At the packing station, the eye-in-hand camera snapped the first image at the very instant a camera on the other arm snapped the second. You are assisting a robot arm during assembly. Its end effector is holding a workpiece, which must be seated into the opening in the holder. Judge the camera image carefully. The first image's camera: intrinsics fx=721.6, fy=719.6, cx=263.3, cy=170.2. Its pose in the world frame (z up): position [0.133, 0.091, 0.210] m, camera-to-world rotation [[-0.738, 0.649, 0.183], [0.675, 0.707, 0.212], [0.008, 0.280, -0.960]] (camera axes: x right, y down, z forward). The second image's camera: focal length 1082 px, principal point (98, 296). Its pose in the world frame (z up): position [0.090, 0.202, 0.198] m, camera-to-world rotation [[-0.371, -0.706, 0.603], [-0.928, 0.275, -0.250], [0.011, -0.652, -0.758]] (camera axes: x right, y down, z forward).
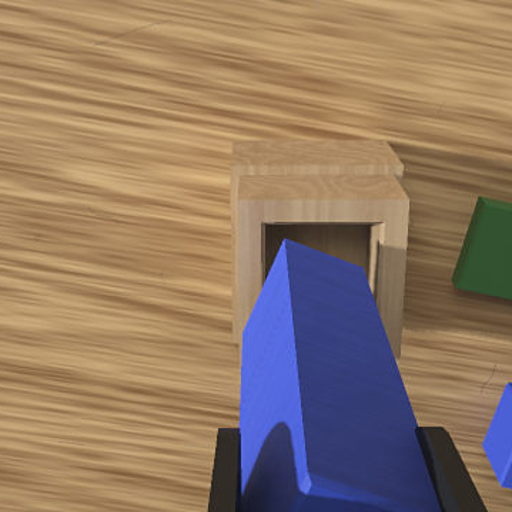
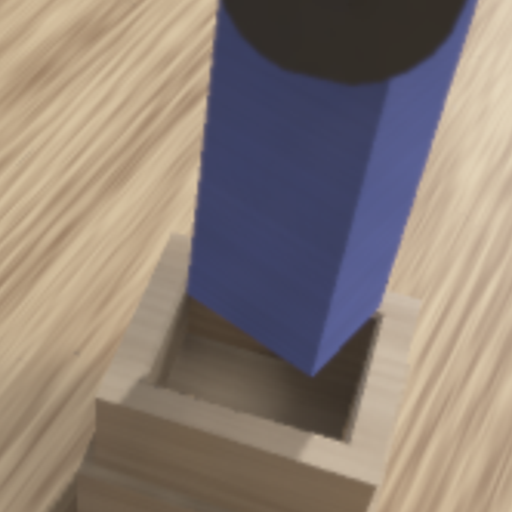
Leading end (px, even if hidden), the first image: (302, 298)
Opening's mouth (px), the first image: (321, 290)
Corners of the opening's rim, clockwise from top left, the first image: (265, 225), (381, 225), (374, 351), (265, 351)
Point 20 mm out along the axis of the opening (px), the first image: (331, 341)
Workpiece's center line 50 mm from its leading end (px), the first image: (326, 482)
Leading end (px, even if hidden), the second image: (281, 303)
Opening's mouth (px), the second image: (264, 346)
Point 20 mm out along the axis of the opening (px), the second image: (285, 246)
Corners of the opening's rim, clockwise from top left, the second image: (194, 264), (378, 316), (345, 440), (145, 378)
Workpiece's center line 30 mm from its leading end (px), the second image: (317, 134)
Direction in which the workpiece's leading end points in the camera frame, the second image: [-0.01, 0.65, 0.76]
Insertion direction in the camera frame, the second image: [-0.01, 0.65, 0.76]
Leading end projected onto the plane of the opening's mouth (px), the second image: (276, 326)
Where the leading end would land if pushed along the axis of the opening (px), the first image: (300, 287)

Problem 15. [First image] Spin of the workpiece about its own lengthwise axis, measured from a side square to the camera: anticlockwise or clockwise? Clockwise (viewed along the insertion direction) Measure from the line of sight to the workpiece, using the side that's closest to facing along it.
Clockwise

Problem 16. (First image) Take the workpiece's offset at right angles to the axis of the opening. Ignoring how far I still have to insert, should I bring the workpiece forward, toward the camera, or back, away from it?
I should bring it back.

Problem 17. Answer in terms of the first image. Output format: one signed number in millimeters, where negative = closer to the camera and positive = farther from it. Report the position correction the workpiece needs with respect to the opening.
1.3

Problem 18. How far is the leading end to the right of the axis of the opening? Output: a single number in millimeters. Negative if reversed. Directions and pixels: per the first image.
-3.9

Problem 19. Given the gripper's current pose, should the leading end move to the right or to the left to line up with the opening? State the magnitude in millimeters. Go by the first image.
Right, 3.9 mm

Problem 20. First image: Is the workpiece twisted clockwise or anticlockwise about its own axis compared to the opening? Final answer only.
Clockwise

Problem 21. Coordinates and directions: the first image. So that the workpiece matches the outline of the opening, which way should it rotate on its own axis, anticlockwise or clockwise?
Anticlockwise
